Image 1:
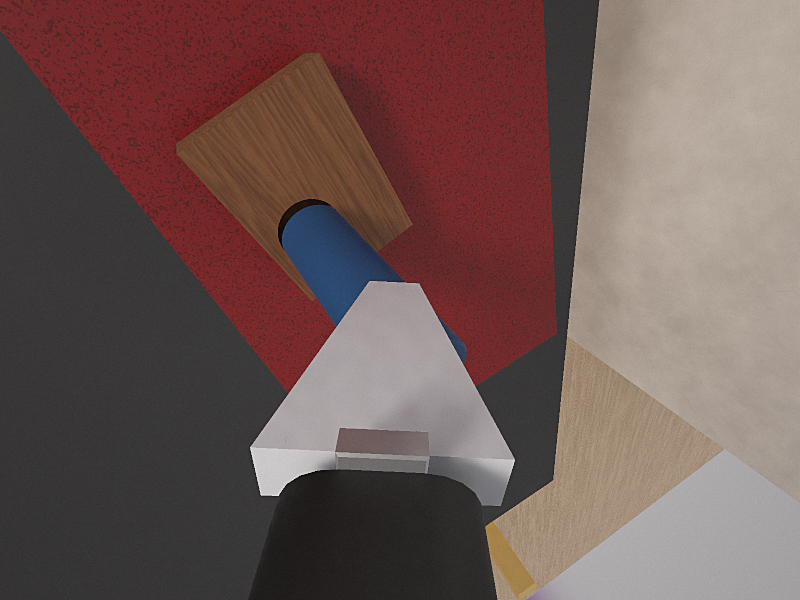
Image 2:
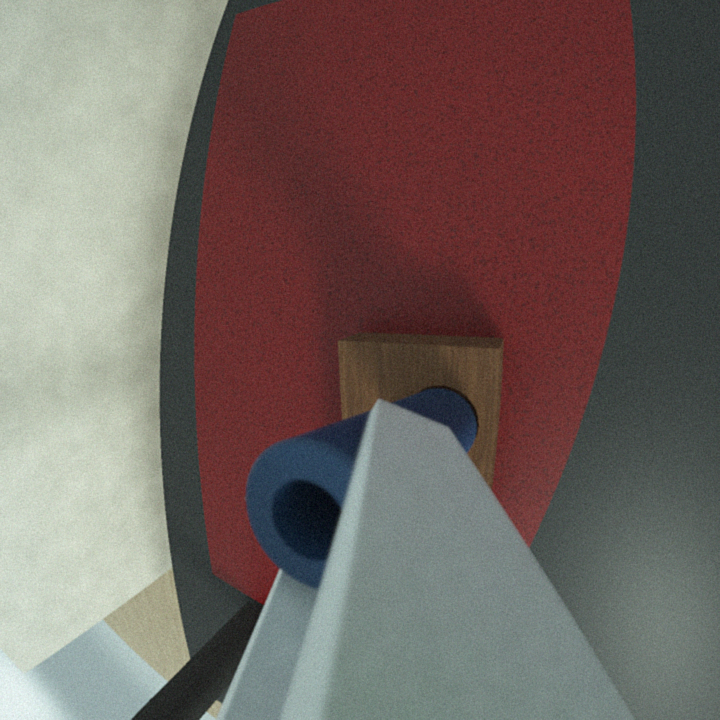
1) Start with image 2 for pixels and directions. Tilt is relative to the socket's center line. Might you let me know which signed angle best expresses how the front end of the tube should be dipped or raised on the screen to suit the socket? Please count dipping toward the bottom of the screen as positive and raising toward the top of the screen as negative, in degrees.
-11°

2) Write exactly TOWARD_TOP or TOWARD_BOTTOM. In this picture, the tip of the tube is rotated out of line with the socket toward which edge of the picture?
TOWARD_BOTTOM

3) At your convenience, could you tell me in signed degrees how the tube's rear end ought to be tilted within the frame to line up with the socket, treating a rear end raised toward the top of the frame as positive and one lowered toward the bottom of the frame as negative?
-11°
